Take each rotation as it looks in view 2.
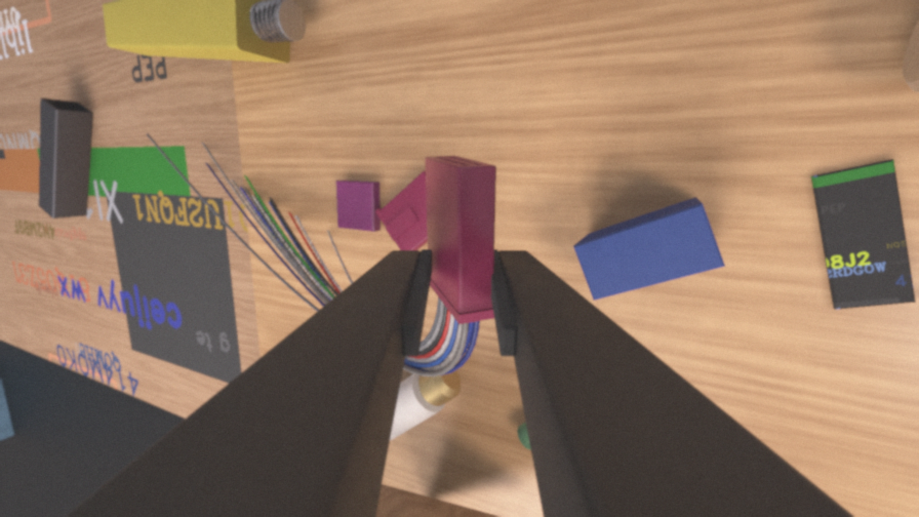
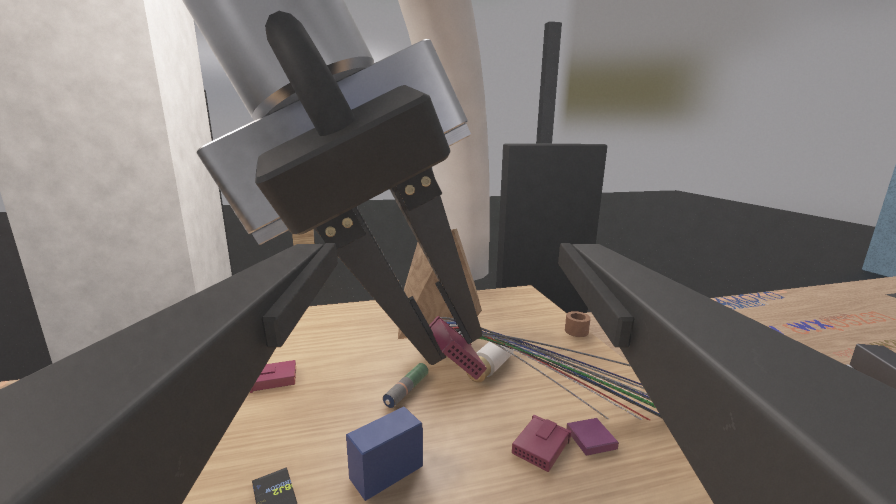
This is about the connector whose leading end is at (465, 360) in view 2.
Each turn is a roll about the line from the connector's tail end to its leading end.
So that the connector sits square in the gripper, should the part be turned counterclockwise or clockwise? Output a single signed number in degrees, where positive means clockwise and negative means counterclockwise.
20

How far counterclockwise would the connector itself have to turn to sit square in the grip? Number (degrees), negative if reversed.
-20
